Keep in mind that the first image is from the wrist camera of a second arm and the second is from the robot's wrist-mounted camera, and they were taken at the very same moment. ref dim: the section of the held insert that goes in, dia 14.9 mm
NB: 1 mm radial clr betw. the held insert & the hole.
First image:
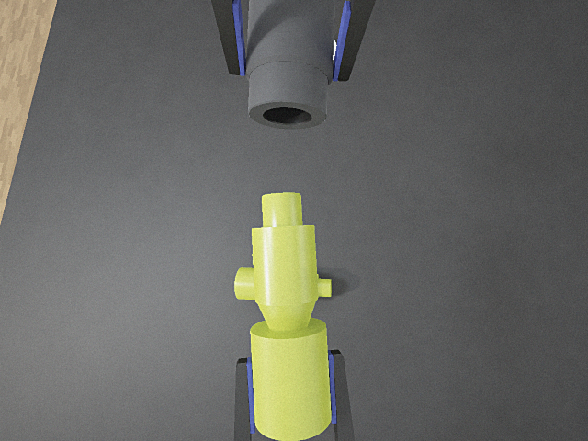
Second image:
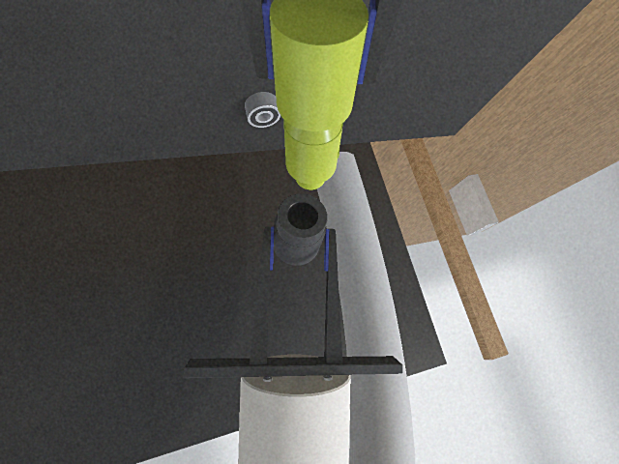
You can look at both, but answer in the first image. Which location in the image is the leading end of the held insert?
(281, 194)

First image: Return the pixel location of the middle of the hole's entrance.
(287, 117)

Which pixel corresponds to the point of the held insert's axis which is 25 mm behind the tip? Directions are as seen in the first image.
(284, 260)

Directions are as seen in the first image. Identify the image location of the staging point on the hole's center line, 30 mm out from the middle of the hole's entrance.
(283, 199)

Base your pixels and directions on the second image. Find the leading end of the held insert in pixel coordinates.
(310, 177)

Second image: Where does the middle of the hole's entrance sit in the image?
(302, 215)

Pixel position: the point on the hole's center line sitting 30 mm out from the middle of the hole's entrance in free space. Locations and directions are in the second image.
(309, 187)

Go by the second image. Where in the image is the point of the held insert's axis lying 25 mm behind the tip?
(312, 145)

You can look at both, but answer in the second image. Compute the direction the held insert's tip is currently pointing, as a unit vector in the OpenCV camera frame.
[-0.03, 0.43, 0.90]

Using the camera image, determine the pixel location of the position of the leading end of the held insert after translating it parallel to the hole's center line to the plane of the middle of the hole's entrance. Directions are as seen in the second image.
(304, 204)

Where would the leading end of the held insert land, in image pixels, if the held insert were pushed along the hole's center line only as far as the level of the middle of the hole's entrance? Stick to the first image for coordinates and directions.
(284, 123)

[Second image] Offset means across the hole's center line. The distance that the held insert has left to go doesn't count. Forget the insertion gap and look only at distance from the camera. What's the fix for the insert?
Move it toward the camera.

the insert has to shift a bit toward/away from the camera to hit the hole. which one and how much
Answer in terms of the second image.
toward, 7.0 mm

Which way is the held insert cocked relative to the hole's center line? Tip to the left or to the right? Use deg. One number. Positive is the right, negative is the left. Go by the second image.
5.6

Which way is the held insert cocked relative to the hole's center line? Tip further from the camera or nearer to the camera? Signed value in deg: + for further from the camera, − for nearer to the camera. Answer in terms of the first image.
-1.0
